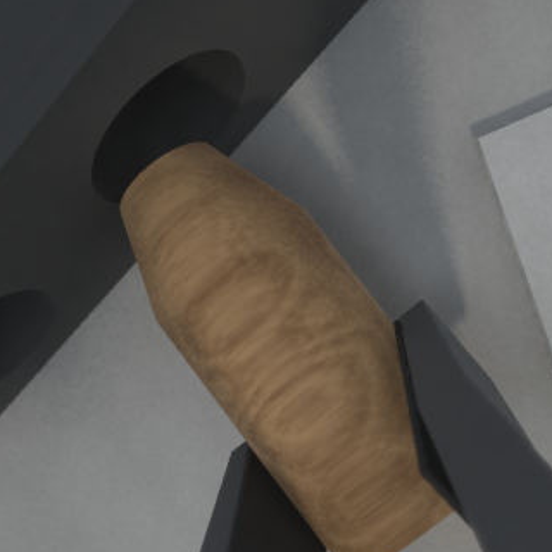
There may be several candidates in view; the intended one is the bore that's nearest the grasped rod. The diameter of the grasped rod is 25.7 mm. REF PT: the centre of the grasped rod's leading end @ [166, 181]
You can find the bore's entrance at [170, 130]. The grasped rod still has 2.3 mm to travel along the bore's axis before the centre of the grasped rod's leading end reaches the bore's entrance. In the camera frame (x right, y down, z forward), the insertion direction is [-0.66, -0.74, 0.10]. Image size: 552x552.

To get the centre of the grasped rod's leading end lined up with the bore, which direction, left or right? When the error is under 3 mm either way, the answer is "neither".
Right

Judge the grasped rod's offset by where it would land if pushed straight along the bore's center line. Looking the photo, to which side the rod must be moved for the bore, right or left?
Right

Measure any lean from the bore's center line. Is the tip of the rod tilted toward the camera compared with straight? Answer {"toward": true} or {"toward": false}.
{"toward": true}

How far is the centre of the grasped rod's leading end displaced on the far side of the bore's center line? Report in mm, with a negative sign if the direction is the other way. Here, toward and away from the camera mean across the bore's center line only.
+5.4

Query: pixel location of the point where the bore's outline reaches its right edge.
[242, 62]

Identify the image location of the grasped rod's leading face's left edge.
[123, 215]

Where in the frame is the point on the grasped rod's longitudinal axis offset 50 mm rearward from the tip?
[383, 467]

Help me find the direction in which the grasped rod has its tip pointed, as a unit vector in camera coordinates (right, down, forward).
[-0.60, -0.80, 0.05]

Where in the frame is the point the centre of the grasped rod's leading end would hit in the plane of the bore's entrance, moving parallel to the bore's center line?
[156, 169]
